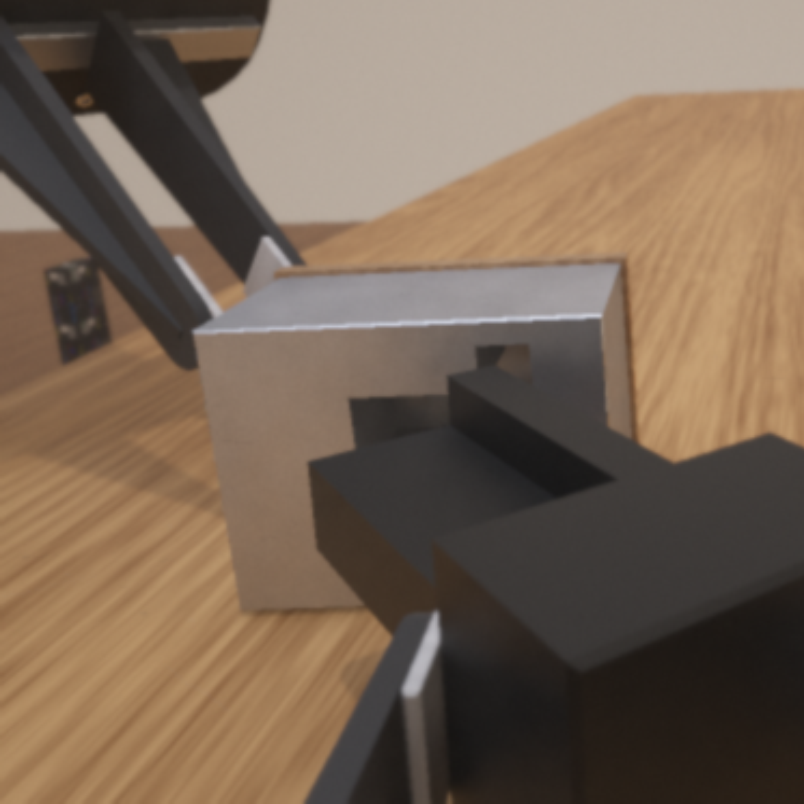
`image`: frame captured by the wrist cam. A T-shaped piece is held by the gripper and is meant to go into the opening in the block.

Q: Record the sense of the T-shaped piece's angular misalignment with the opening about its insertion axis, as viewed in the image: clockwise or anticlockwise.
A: clockwise
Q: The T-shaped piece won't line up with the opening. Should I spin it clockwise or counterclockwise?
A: Spin it 2° counterclockwise.
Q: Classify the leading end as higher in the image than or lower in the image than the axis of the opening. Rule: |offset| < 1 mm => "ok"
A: ok
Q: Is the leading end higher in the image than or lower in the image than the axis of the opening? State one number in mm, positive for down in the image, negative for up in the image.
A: +0.3
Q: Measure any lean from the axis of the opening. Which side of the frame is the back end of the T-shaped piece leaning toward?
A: Right
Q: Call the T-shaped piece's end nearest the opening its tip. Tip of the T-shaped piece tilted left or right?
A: Left
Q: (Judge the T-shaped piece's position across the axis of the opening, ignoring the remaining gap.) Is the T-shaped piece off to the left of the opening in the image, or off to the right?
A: It's off to the left.
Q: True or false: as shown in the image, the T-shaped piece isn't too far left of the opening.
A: False
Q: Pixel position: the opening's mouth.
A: (445, 435)
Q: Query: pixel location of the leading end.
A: (408, 476)
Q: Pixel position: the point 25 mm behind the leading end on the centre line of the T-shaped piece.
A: (467, 525)
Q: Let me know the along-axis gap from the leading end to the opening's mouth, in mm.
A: 18.9
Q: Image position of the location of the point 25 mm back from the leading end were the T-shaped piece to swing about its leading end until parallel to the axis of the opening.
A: (366, 540)
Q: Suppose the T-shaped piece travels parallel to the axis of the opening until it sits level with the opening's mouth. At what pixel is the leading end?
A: (433, 437)
